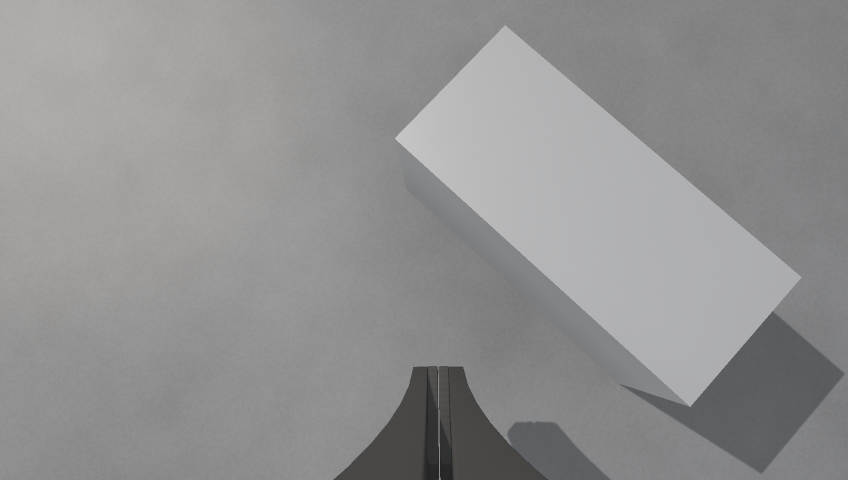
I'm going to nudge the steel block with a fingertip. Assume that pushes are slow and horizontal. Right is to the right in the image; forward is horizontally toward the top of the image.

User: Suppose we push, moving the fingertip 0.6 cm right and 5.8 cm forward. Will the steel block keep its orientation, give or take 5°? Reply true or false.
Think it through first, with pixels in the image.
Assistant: The push goes from [438, 373] to [464, 117].
In the image, it goes mostly up.
The center of mass is at [567, 225]. Projected to the push's height, it's at [577, 217].
The push's line passes left of the center of mass.
Pushing up, left of the center of mass, turns it clockwise.
Answer: false

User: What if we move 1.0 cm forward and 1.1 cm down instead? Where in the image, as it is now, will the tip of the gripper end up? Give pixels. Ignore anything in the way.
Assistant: [438, 324]
